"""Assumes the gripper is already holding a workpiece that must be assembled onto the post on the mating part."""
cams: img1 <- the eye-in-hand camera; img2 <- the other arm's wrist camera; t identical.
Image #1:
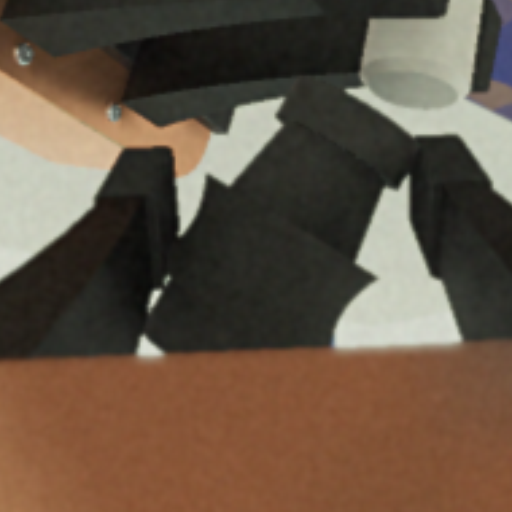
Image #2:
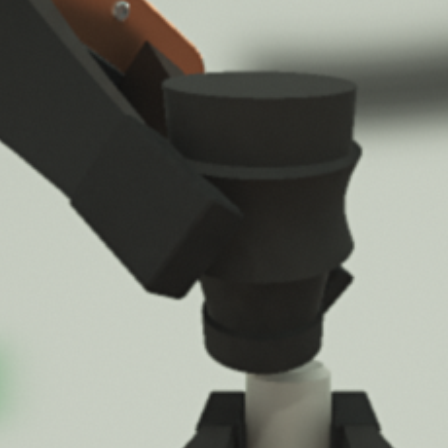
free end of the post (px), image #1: (412, 91)
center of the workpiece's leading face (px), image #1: (359, 113)
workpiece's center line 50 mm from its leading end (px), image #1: (222, 341)
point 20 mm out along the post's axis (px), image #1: (396, 187)
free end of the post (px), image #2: (288, 364)
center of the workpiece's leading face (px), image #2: (263, 340)
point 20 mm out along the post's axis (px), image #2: (288, 283)
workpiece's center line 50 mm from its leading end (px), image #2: (260, 109)
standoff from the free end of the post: 7.4 mm
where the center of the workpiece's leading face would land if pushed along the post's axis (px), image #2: (263, 371)
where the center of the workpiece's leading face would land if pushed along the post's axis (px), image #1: (366, 79)

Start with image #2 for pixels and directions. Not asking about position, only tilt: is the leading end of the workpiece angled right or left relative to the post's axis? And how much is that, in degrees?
0°

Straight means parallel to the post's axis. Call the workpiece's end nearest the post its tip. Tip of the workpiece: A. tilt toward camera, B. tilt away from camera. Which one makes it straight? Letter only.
A

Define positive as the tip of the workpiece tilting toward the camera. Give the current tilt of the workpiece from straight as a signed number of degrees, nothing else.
-23

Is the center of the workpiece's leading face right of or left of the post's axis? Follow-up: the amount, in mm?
left, 6.0 mm

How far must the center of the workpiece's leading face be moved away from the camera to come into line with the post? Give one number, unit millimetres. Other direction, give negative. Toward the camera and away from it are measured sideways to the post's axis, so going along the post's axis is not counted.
7.5

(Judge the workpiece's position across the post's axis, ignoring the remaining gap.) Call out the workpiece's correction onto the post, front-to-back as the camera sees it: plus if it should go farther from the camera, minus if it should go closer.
+7.5 mm

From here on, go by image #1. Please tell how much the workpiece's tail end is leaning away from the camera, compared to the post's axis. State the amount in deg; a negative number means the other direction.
11

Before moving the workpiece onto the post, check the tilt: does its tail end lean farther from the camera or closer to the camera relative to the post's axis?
farther
